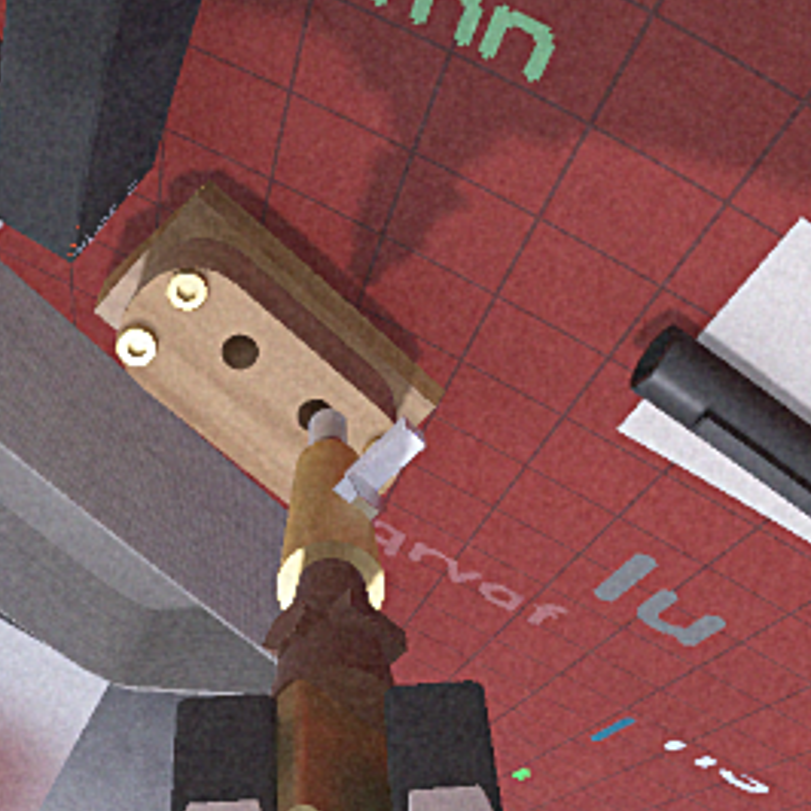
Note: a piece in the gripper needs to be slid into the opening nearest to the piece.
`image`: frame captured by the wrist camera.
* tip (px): (328, 425)
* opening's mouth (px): (315, 416)
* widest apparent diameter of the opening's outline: 37 px
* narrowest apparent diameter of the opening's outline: 34 px
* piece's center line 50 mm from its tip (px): (331, 593)
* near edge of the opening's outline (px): (315, 399)
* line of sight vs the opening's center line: 24°
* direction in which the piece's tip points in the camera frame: [-0.12, -0.51, 0.85]
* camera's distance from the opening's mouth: 18.2 cm
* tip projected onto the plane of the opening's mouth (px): (327, 393)

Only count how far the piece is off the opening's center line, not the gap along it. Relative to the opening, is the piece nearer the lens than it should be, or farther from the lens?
Nearer

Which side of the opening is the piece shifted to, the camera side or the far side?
The camera side, 4 mm.

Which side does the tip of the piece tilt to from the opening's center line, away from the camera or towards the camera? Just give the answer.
away
